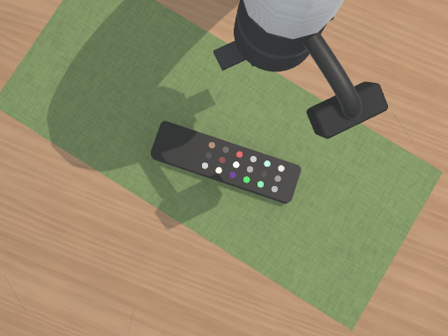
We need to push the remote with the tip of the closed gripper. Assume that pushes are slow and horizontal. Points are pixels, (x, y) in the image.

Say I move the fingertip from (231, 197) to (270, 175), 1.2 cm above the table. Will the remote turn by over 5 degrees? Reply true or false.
true
